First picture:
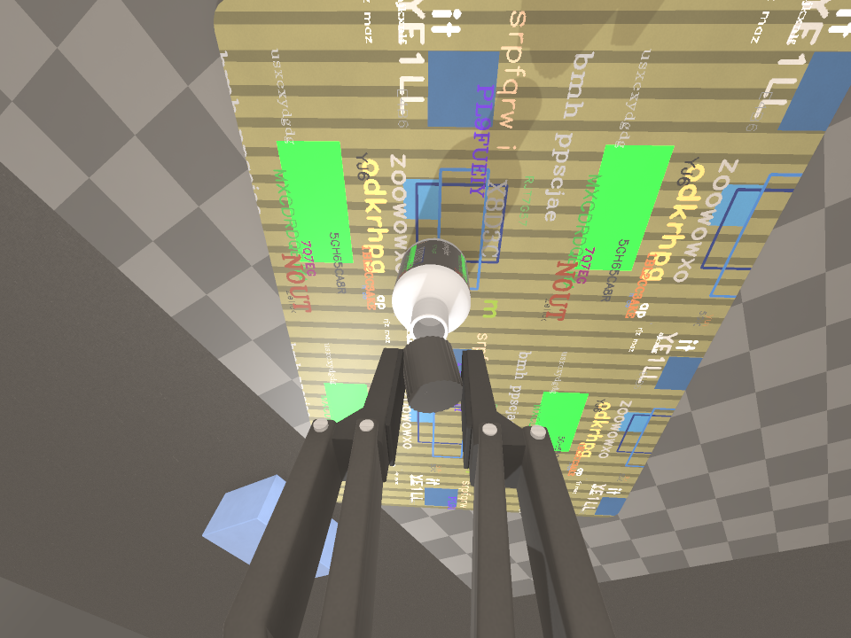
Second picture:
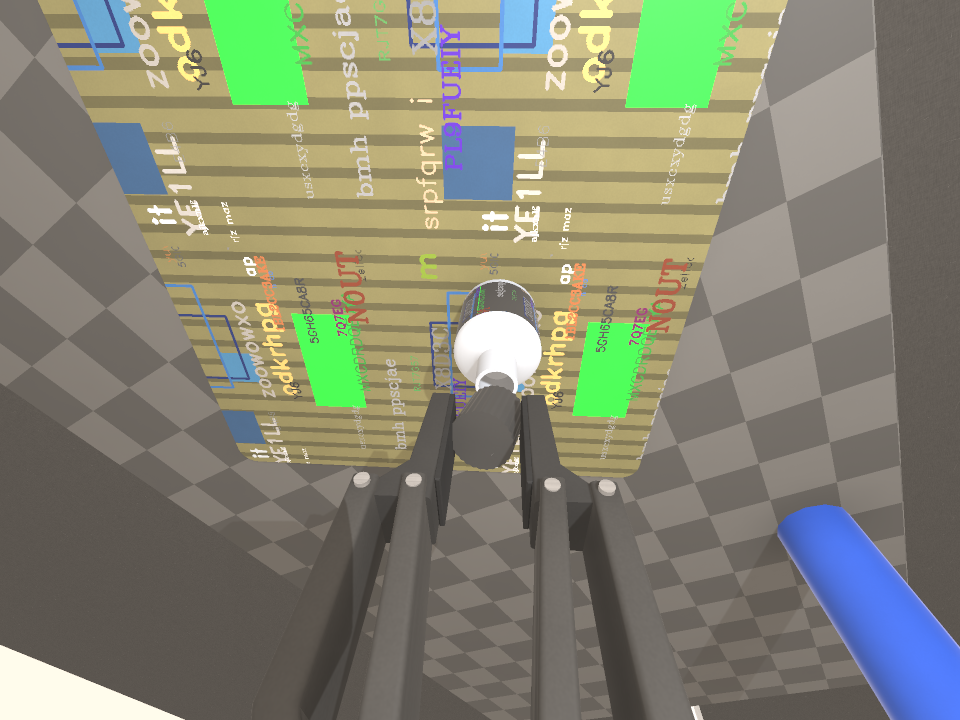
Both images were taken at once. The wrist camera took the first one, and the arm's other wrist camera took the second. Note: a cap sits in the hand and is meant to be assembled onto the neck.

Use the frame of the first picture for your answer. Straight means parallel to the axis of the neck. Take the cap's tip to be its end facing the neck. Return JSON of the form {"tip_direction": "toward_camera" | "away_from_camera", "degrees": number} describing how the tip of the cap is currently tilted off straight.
{"tip_direction": "toward_camera", "degrees": 12}
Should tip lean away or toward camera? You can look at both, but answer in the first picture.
away
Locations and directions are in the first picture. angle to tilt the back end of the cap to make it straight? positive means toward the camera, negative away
+12°
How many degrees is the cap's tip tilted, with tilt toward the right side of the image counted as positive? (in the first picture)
-13°
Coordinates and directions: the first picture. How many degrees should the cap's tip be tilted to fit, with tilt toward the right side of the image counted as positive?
13°
